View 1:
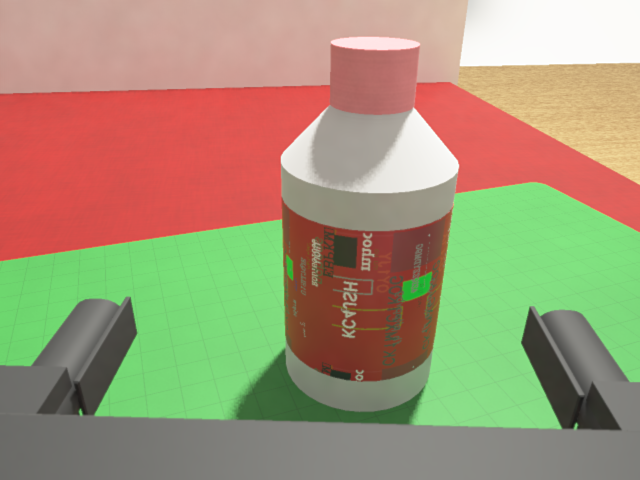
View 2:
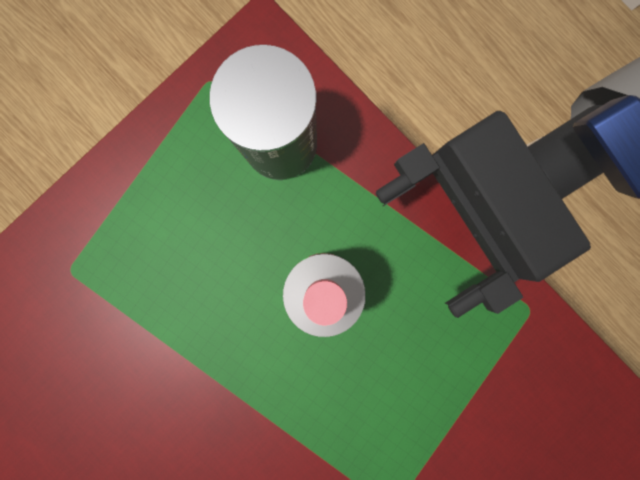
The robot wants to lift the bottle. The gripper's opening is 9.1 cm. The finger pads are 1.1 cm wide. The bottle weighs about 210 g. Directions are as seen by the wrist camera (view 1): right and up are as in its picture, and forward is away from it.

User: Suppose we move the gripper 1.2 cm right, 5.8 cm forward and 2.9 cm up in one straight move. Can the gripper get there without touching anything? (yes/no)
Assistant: yes

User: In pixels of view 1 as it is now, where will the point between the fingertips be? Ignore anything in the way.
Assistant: [360, 210]

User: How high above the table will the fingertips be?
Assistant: 7.5 cm
